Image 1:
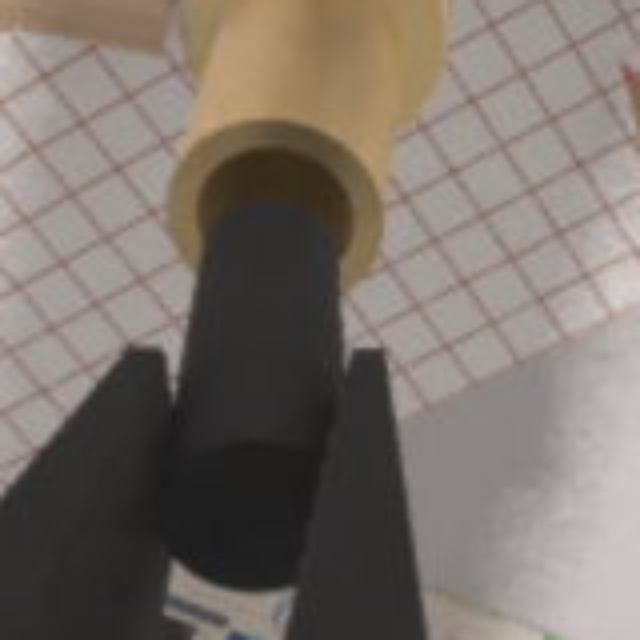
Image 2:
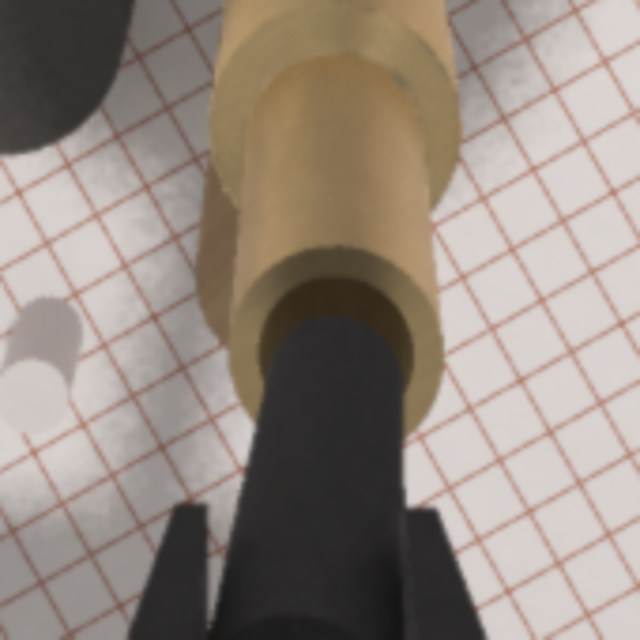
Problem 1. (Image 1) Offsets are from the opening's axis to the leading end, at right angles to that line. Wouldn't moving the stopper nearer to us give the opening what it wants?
Yes
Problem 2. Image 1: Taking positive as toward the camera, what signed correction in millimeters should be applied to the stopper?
+1.0 mm
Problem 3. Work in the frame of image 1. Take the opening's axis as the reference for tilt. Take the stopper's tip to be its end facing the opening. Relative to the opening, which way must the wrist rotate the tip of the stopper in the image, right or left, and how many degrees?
Right, 4 degrees
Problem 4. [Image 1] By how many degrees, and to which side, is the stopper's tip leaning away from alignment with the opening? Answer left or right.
4 degrees, left
